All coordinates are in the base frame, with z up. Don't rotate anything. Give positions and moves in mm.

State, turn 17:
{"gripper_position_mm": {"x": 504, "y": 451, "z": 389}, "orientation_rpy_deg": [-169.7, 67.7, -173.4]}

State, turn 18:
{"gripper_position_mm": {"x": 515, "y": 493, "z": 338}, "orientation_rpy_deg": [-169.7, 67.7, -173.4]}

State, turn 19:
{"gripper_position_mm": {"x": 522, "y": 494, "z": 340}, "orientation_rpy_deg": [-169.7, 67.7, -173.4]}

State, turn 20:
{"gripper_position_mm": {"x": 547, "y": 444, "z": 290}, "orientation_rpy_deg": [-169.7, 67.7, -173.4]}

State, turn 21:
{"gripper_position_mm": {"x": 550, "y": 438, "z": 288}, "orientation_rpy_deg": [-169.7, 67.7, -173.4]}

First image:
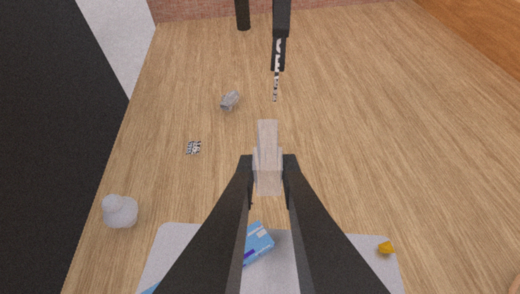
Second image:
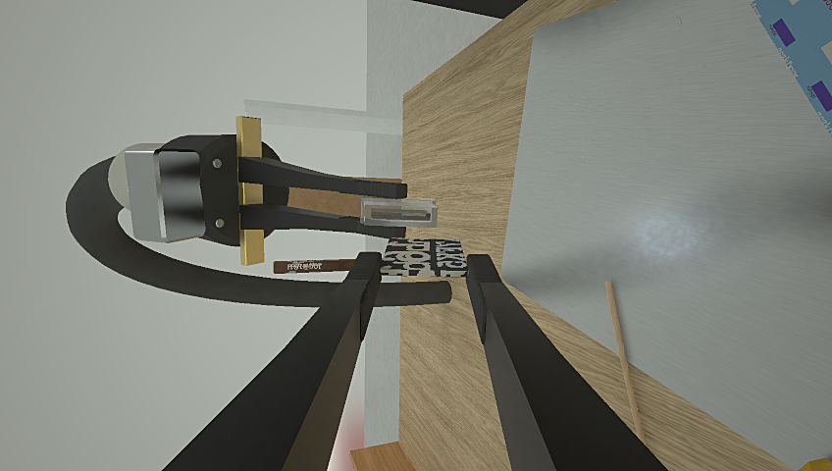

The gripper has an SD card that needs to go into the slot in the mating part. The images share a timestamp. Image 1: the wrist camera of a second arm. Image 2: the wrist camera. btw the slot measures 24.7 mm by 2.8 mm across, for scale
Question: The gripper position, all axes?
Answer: {"x": 550, "y": 438, "z": 288}
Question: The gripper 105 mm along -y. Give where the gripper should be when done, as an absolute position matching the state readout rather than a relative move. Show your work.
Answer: Now at {"x": 550, "y": 438, "z": 288}
Move by {"x": 0, "y": -105, "z": 0}
x: 550 + 0 = 550
y: 438 - 105 = 333
z: 288 + 0 = 288
Answer: {"x": 550, "y": 333, "z": 288}
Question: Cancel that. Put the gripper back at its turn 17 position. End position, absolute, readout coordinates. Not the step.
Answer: {"x": 504, "y": 451, "z": 389}
